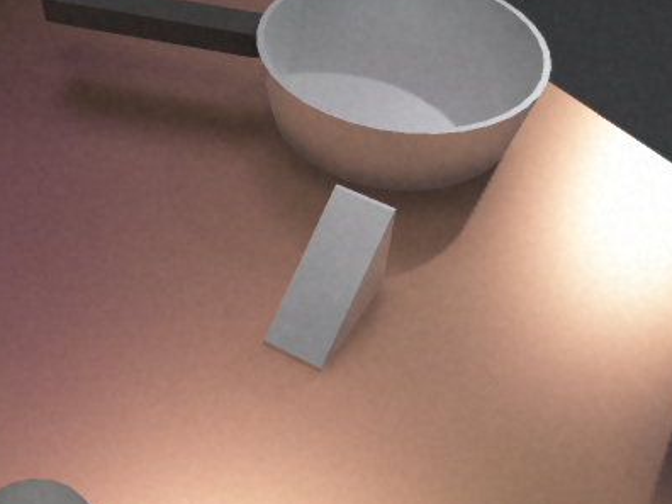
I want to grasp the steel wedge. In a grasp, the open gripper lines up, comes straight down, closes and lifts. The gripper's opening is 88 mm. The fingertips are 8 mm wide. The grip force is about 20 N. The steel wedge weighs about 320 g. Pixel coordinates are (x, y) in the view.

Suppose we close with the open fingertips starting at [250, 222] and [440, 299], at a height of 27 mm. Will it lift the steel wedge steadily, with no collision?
Yes
